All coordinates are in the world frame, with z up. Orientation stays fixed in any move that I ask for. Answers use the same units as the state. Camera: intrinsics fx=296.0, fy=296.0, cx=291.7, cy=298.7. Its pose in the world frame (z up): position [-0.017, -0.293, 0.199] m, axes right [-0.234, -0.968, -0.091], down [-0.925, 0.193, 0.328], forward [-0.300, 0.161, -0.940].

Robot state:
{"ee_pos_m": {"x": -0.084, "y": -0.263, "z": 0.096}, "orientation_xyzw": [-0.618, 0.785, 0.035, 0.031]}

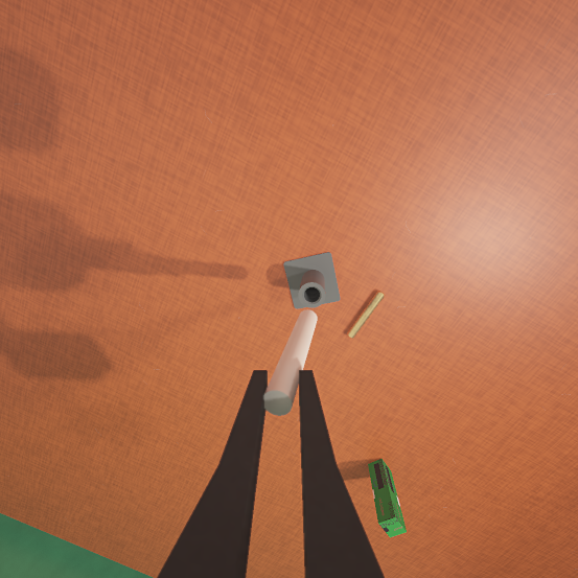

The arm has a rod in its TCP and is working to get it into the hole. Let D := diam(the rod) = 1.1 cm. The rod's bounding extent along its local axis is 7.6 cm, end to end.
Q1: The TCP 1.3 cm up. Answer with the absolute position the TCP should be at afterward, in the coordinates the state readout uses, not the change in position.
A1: {"x": -0.084, "y": -0.263, "z": 0.109}
